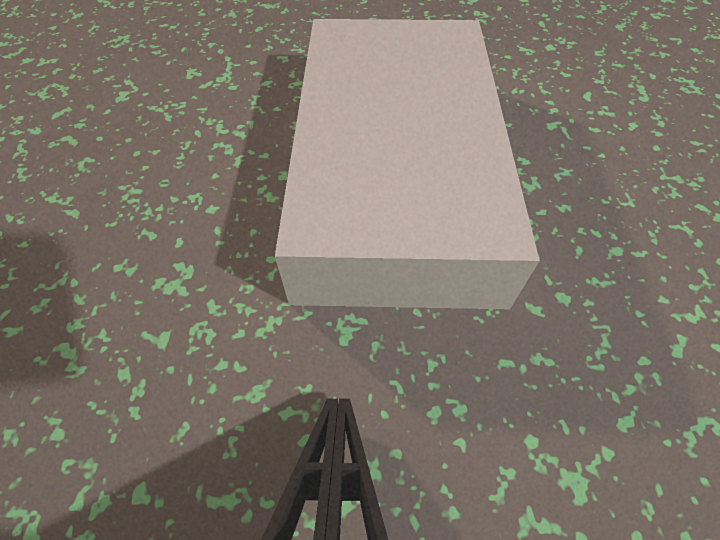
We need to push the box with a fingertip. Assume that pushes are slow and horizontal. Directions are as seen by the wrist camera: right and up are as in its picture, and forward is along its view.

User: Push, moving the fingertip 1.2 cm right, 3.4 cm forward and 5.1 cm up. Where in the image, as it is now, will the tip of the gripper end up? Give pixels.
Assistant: (384, 205)

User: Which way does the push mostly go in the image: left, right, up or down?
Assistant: up

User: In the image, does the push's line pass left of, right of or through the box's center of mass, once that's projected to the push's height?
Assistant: Through it

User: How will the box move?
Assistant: It slides along with almost no turn.

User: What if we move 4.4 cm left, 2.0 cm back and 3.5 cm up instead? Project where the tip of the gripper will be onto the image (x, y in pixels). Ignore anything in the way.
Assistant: (88, 249)
